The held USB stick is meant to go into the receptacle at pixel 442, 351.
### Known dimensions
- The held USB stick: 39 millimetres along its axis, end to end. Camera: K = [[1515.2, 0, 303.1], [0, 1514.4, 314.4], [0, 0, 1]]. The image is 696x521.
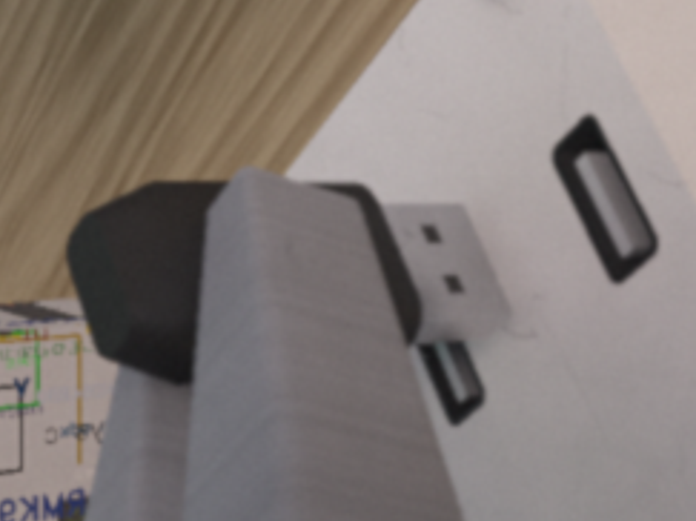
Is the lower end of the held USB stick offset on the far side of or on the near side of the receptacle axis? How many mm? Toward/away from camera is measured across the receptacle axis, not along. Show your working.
Leading end at [475, 270], receptacle at [442, 351]
Gap along the axis ≈ 1.1 mm
Pushed straight in, it lands at [485, 270]
Its miss has a component of 48.7 px to the near side
Scale that way ≈ 6.99 px/mm
Offset = 48.7 / 6.99 = 7.0 mm
Answer: 7.0 mm to the near side

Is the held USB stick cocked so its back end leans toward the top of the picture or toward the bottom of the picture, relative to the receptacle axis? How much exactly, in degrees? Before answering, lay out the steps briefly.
Leading end at [475, 270]
30 mm back along its center line: [195, 281]
If it were straight, that would be at [188, 289]
The difference has a component of 6.5 px toward the top of the picture
At about 12.61 px/mm, that's 6.5 / 12.61 = 0.5 mm
Its back end leans asin(0.5 / 30) = 1° that way, so its leading end points toward the bottom of the picture
Answer: 1° up

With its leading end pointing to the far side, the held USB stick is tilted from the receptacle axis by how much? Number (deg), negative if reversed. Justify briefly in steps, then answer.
If it were straight, the held USB stick would be seen about 49° from end-on
It's seen about 47° from end-on
Its back end leans 49 - 47 = 2° to the near side, so its leading end points to the far side
Answer: +2

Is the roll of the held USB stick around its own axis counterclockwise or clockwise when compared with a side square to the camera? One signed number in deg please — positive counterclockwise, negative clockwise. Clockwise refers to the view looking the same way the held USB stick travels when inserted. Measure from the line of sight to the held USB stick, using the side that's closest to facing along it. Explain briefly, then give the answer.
Across its leading end, its midline runs from [450, 215] to [501, 327]
Square to the camera, that would run from [473, 204] to [478, 336]
So it's rolled about 31° counterclockwise
Answer: +31

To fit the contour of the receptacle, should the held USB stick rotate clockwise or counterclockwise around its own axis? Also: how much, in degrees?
0°
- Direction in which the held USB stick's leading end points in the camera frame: [0.80, -0.05, 0.59]
